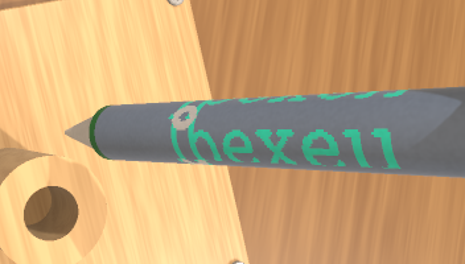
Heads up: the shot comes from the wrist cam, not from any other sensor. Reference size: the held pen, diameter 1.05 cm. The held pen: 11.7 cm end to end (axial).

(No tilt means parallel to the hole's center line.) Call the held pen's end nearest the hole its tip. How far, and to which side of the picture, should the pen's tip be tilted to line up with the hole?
17° to the right

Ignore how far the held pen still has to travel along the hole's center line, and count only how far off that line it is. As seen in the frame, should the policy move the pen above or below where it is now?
Below

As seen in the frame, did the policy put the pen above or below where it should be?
Above
